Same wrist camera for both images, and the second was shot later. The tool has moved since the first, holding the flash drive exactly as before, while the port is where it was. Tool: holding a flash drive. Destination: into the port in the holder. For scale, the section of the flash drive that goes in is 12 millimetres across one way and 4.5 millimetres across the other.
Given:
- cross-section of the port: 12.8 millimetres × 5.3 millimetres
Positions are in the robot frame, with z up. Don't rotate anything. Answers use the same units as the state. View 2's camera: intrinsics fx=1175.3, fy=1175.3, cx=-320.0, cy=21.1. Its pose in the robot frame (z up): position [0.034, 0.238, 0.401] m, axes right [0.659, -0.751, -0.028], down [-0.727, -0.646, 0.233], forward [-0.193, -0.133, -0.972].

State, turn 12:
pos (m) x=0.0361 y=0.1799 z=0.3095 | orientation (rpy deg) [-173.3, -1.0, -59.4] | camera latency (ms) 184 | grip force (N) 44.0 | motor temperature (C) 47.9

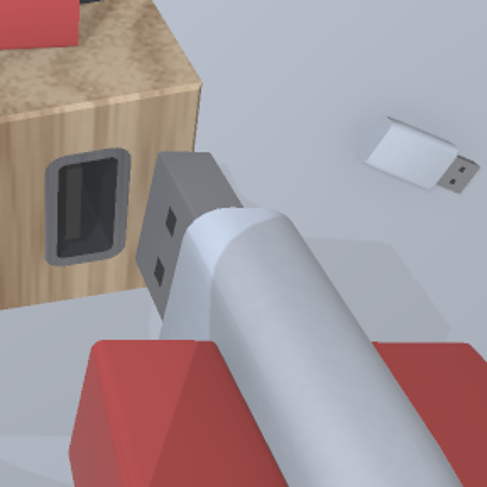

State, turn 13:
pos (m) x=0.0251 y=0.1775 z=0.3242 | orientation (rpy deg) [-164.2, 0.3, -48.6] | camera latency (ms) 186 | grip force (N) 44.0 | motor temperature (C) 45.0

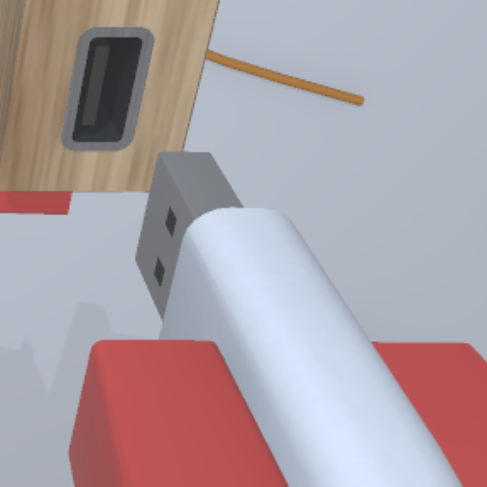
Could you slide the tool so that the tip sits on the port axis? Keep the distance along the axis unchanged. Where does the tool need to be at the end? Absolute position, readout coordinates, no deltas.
x=0.0249 y=0.1773 z=0.3241
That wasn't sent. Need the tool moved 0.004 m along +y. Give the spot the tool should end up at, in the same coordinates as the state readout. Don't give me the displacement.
x=0.0251 y=0.1815 z=0.3242
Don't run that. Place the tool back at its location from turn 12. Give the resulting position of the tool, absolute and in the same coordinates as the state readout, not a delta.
x=0.0361 y=0.1799 z=0.3095
